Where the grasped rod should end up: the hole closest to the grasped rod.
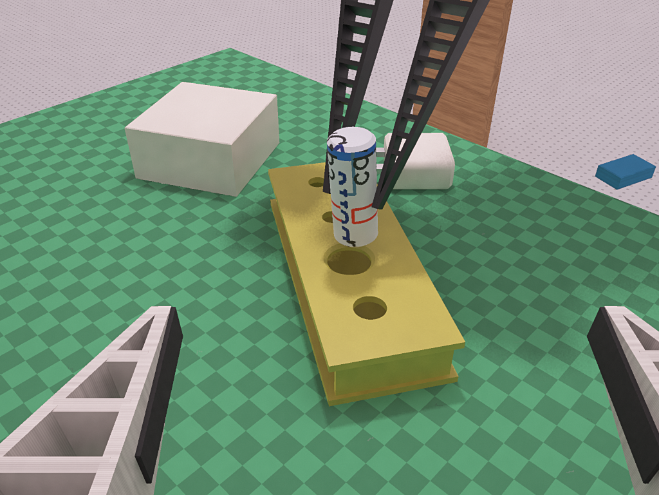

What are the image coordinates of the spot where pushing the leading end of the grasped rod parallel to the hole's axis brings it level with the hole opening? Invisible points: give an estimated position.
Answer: (355, 250)

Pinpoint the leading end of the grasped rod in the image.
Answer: (356, 235)

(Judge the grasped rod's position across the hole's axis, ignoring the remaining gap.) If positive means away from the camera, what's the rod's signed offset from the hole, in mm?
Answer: +6.4 mm

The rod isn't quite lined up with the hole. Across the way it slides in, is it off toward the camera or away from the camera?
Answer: away

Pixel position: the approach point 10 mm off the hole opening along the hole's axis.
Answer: (349, 242)

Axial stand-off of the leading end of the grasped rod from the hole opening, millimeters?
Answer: 9.3 mm

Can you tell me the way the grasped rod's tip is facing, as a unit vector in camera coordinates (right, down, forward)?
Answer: [0.07, 0.78, 0.63]

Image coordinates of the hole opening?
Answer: (349, 258)

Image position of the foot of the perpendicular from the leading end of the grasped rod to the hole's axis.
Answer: (349, 243)

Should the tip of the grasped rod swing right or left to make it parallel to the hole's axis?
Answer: left

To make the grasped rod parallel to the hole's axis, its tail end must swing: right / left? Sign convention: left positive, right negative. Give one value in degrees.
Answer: -3.9
